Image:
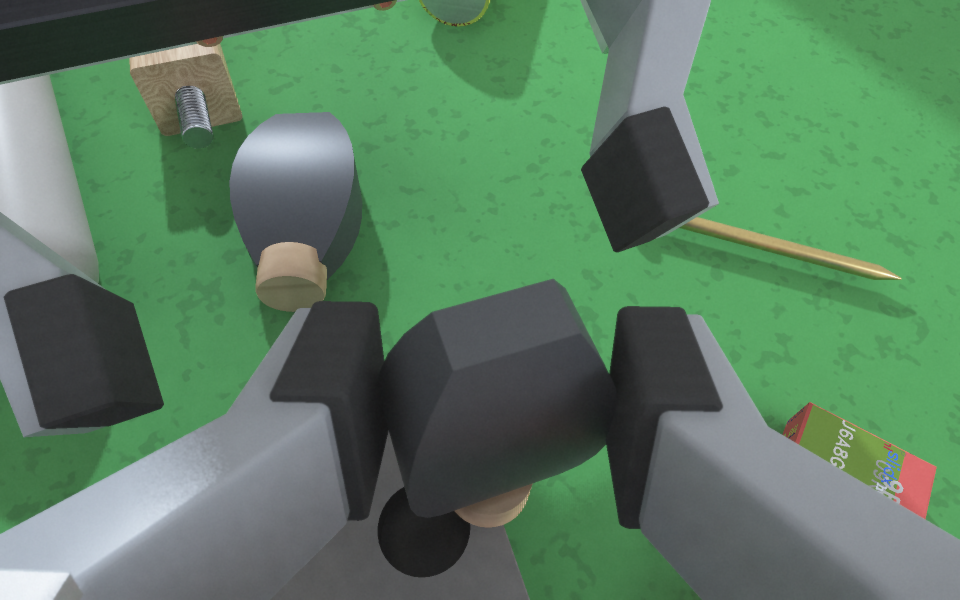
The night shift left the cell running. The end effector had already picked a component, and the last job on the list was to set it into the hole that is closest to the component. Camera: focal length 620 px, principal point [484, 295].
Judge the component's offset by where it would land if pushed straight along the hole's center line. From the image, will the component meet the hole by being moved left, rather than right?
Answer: Yes
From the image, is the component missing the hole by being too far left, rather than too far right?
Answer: No
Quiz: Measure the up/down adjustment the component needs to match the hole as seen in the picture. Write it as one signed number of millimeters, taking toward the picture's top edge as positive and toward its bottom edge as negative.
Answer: -7.7 mm
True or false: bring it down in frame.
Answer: True
